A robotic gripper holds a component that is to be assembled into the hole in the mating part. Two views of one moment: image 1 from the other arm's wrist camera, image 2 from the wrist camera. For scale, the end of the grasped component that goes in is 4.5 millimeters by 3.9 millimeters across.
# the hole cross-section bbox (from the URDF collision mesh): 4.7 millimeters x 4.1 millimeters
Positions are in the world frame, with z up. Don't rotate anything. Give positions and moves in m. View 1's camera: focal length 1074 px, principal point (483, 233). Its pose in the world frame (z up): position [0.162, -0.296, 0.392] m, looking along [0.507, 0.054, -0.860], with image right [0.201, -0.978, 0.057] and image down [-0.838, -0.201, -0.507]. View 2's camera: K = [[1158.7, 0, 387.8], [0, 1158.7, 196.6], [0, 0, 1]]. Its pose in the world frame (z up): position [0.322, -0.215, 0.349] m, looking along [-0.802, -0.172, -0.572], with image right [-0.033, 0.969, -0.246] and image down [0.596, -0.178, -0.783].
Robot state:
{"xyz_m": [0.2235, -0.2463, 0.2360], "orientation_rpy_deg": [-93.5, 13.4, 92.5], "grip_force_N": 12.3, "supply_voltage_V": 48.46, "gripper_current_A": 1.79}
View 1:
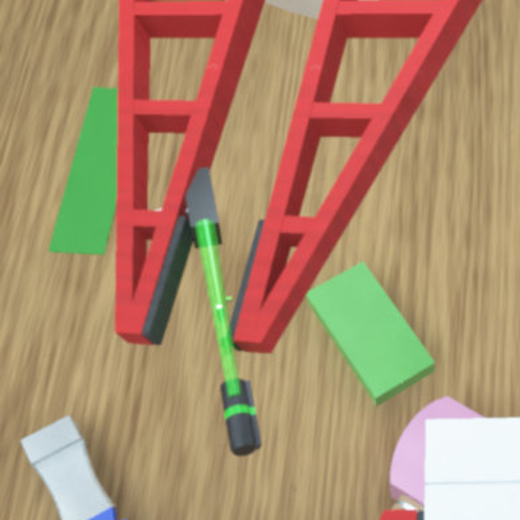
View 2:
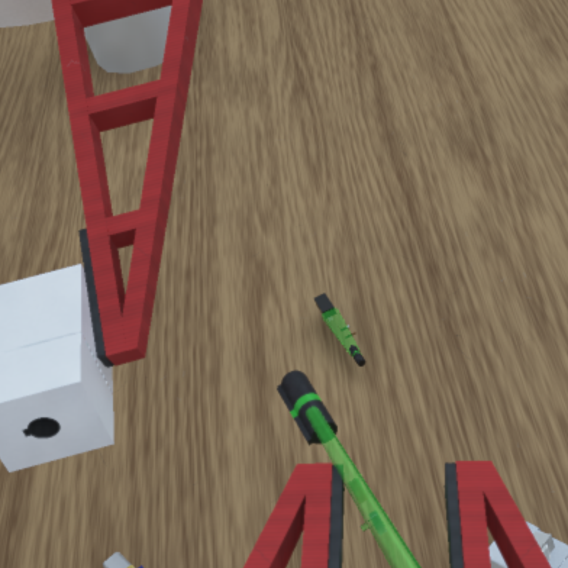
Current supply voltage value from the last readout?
48.46 V
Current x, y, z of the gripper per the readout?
[0.2235, -0.2463, 0.2360]
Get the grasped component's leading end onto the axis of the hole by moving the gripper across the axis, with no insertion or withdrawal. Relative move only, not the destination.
[0.0078, -0.0333, 0.0051]
